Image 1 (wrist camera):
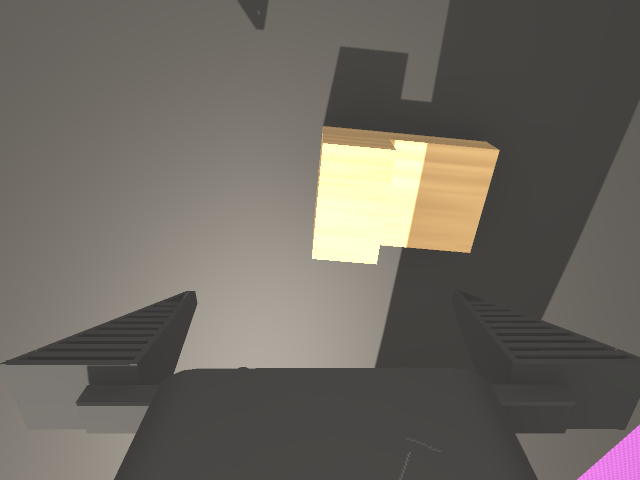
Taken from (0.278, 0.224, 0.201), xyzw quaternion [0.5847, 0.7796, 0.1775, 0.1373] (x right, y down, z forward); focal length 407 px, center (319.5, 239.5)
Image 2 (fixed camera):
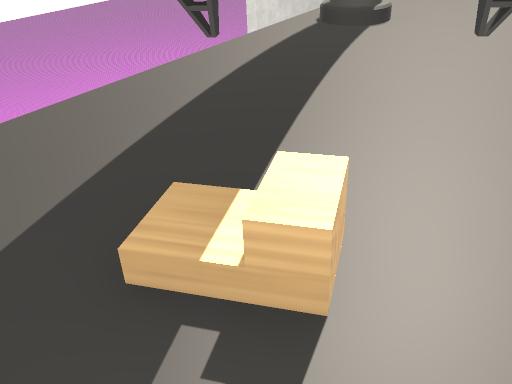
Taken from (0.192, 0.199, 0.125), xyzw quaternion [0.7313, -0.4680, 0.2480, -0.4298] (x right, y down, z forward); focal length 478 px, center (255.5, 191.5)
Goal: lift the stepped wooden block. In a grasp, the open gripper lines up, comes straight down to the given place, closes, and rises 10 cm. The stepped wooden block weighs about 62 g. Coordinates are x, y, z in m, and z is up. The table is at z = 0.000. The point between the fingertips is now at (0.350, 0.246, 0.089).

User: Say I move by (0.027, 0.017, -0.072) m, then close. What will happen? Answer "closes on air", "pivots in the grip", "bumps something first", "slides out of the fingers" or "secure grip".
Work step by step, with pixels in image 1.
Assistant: Open fingertips: (259, 268) and (421, 267)
Their height above the table: 0.017 m
Way in: clear.
Between the pads: nothing. They close 0.009 m to the side of it.
Answer: closes on air

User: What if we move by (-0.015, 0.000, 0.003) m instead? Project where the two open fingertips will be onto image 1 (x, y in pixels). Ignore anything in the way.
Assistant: (201, 262) and (476, 260)

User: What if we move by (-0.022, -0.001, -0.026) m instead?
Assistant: (221, 208) and (454, 207)

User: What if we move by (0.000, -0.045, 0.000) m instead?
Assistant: (54, 263) and (319, 262)

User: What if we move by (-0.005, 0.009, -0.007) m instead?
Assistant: (230, 279) and (477, 278)
